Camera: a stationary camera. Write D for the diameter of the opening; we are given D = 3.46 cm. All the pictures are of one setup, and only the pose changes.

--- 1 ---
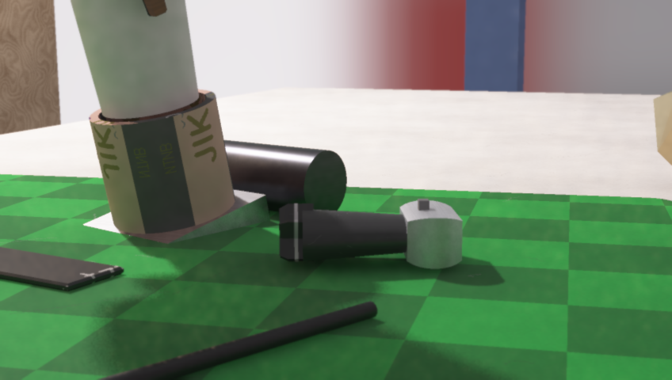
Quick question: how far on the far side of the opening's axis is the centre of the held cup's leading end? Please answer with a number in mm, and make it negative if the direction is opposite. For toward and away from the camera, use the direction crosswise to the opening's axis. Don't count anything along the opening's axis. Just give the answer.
+2

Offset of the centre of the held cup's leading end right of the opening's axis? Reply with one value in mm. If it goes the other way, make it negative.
0
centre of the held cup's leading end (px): x=150, y=104
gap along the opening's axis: 0 mm

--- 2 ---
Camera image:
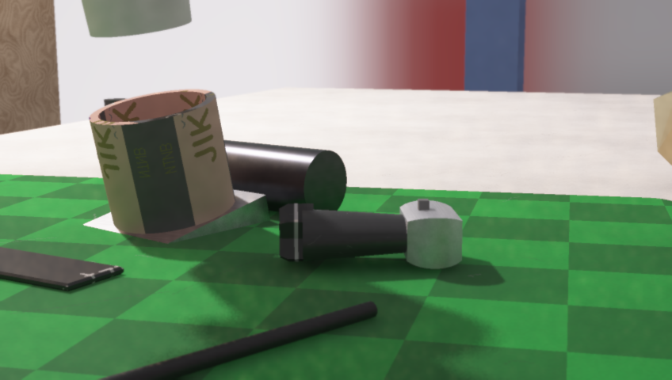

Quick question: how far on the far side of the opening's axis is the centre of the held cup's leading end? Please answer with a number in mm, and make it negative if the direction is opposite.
-4

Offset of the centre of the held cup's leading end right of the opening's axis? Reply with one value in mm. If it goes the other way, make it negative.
+1
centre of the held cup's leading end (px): x=141, y=27
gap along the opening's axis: 25 mm

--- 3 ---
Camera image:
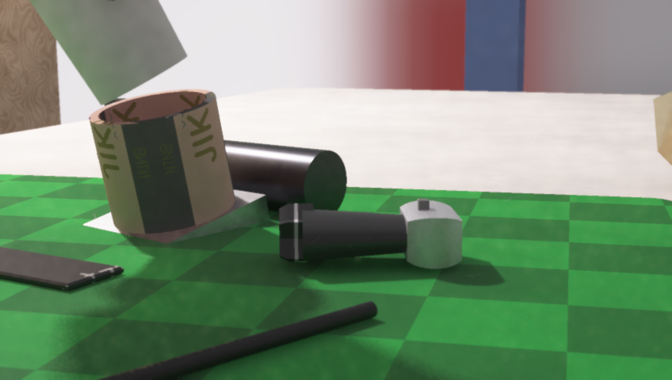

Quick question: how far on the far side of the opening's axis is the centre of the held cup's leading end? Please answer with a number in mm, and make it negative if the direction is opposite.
-2

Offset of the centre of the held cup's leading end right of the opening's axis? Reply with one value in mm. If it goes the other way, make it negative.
-1
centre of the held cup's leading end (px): x=144, y=80
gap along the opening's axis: 9 mm

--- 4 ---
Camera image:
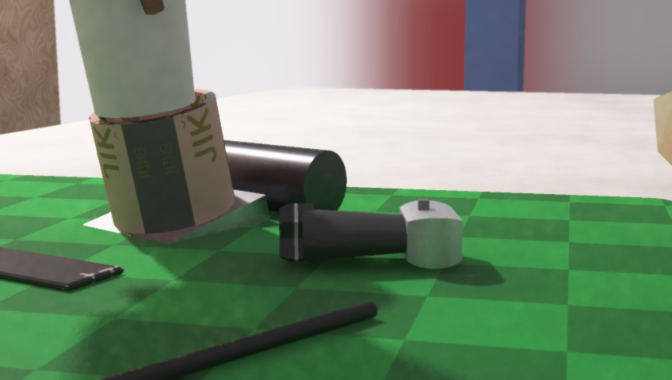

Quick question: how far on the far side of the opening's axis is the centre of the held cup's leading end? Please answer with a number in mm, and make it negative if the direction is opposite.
-6

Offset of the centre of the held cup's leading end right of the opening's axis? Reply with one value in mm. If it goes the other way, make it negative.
-2
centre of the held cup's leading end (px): x=145, y=106
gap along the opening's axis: 2 mm

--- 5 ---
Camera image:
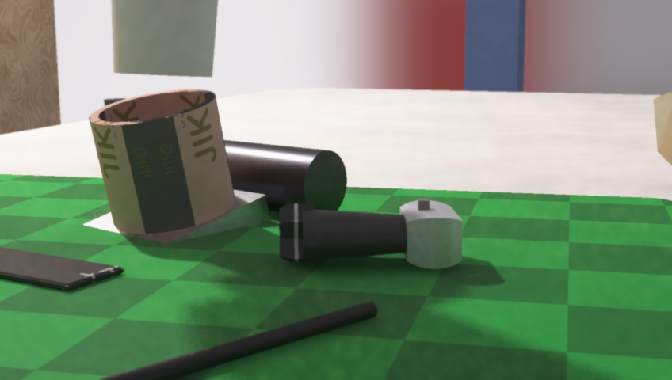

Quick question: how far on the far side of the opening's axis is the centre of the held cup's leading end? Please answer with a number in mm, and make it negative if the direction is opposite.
+3

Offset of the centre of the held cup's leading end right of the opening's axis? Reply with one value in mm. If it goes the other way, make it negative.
+5
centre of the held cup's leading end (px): x=163, y=74
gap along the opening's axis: 9 mm

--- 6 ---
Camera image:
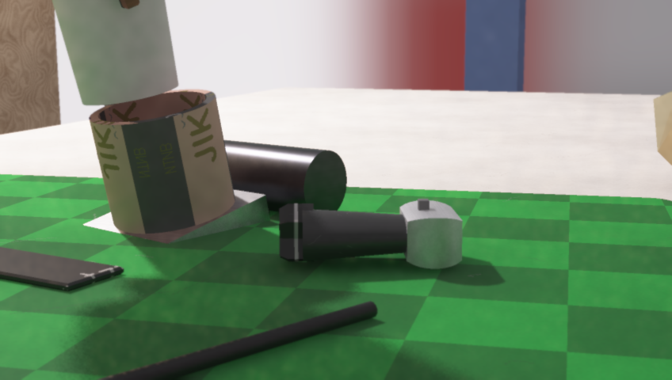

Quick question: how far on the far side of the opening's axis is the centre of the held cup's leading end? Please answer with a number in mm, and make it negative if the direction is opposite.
+6

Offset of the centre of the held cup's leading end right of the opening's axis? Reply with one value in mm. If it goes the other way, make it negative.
-6
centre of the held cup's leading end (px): x=130, y=93
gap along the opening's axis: 4 mm

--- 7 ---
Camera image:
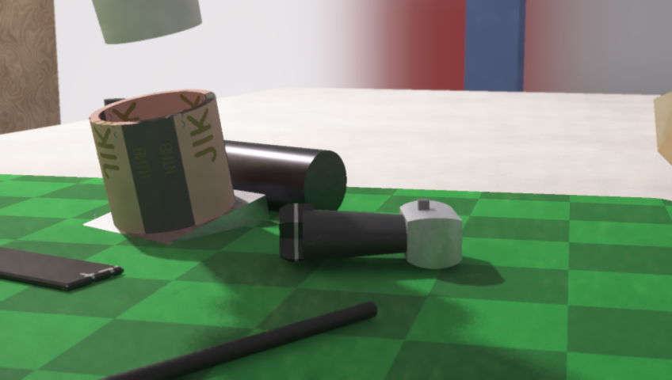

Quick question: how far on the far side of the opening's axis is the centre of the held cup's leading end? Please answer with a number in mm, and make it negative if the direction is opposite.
+4

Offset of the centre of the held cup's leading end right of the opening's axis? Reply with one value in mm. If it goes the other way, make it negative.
+5
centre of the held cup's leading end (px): x=153, y=32
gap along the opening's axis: 22 mm

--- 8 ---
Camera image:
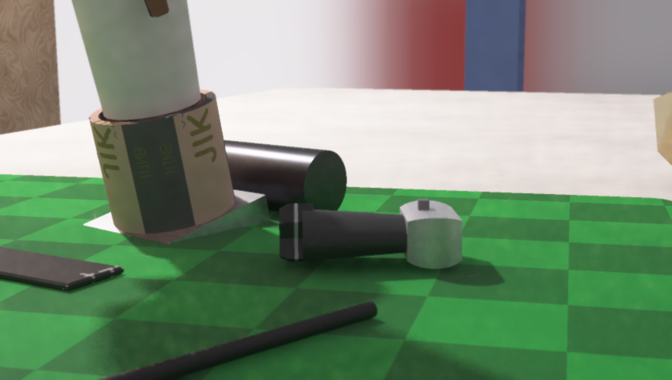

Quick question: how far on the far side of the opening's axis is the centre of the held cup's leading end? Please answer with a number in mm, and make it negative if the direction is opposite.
0

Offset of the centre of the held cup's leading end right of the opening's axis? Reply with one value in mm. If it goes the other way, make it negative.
0
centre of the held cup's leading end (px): x=152, y=105
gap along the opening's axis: 0 mm
